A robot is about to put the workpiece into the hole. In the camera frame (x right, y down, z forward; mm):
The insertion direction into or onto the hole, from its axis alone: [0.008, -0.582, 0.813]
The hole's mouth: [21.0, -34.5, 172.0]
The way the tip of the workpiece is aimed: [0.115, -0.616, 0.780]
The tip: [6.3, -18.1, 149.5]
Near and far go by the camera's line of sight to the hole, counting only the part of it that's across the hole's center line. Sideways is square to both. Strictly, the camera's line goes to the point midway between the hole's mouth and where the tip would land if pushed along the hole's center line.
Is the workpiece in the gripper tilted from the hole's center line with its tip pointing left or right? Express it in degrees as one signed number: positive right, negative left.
+7
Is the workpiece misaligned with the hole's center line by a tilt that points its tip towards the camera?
yes
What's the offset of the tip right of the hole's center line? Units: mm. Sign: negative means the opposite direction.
-14
